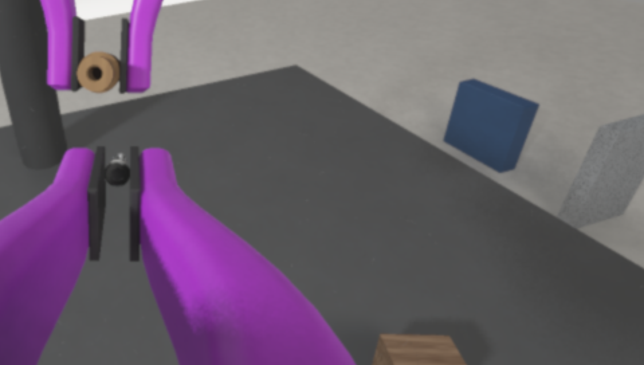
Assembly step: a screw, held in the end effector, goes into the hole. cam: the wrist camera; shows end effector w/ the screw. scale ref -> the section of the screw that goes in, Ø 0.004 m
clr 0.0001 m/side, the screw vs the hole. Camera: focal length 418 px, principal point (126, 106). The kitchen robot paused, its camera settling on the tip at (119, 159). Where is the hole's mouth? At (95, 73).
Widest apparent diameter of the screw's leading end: 14 px
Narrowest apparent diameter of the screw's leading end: 14 px
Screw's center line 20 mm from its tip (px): (117, 174)
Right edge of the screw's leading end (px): (126, 159)
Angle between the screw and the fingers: 14°
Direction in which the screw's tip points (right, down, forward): [0.01, -0.04, 1.00]
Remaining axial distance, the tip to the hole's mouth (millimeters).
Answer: Hard to tell when looking along the axis: probably 0 to 6 mm. A look from the side would settle it.
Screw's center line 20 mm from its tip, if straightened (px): (116, 179)
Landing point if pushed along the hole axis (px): (119, 159)
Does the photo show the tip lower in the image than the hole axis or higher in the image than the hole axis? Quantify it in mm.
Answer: Lower, 25 mm
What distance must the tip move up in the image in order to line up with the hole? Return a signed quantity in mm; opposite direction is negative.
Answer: 25
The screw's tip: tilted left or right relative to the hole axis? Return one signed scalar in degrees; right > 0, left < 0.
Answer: 0
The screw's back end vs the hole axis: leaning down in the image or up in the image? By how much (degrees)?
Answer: Up, 4°
